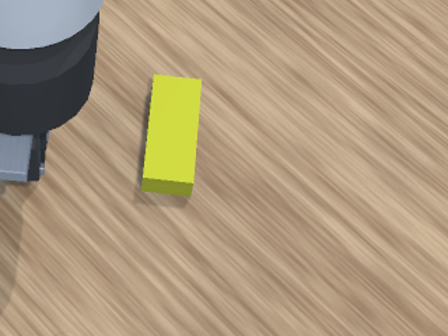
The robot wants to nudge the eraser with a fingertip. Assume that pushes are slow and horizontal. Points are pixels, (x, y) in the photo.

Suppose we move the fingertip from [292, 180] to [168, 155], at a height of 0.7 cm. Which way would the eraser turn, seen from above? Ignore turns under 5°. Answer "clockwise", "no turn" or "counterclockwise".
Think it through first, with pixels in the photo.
In the photo, it goes mostly left.
The center of mass is at [171, 134].
The push's line passes below the center of mass.
Pushing left, below the center of mass, turns it clockwise.
Answer: clockwise
